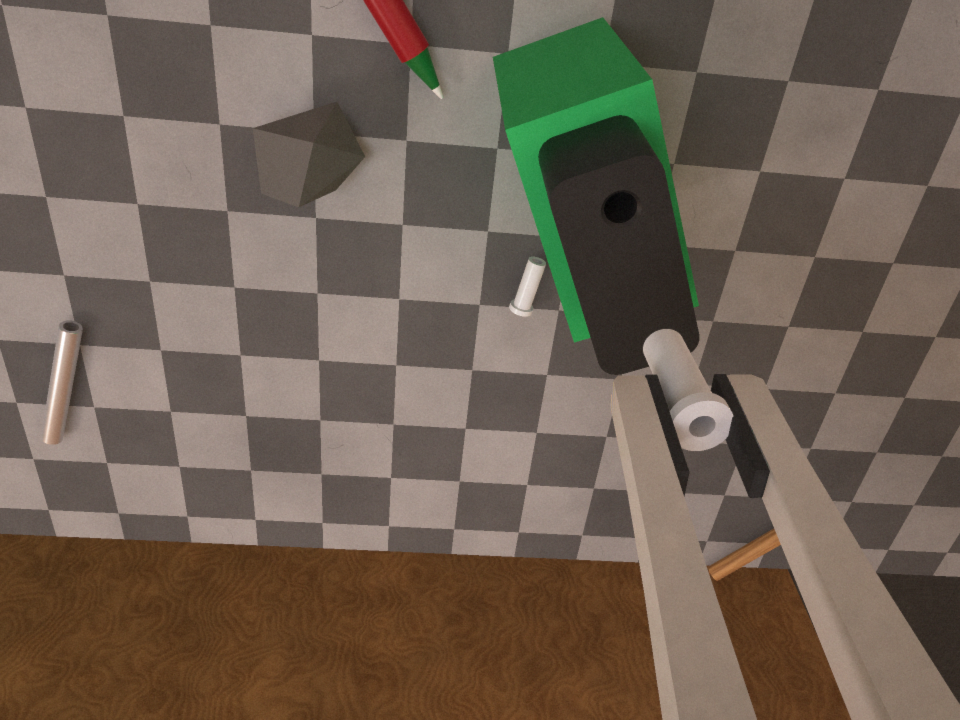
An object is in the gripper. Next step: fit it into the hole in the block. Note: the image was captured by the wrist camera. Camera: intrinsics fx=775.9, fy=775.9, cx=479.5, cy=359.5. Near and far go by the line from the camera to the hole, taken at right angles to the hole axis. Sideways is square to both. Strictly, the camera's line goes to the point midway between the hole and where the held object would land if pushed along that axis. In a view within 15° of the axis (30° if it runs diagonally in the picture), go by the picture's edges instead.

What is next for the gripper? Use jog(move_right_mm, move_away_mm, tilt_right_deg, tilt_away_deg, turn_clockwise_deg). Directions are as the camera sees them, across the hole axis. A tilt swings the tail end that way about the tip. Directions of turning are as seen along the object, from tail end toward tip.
jog(2.7, -0.3, -2, 0, 0)

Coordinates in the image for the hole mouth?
[621, 209]

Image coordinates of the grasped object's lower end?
[663, 346]

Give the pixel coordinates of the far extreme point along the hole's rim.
[627, 223]

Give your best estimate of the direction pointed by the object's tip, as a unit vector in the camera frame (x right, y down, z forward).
[-0.06, -0.55, 0.83]

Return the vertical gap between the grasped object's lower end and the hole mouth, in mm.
51.9

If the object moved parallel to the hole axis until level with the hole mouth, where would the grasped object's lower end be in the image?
[610, 215]

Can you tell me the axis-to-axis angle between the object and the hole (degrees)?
2
